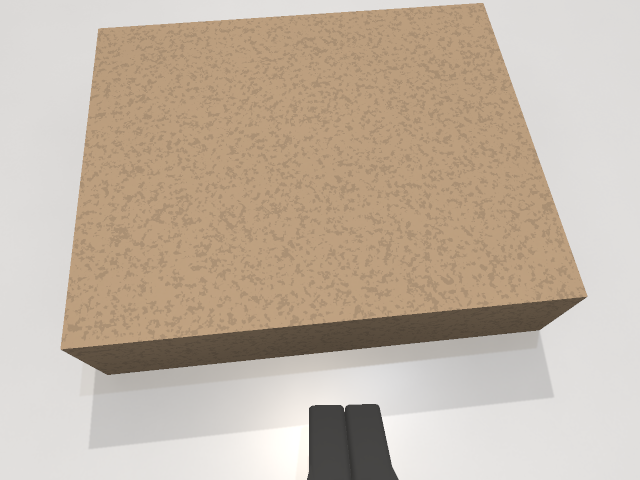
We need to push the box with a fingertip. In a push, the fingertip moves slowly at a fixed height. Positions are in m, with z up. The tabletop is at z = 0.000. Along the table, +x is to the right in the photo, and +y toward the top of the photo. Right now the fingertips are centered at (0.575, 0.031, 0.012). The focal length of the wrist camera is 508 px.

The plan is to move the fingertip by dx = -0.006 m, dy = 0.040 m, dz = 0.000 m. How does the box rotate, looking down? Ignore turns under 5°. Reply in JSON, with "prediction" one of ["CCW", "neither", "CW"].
{"prediction": "neither"}

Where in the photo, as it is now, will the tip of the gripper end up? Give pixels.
(318, 270)
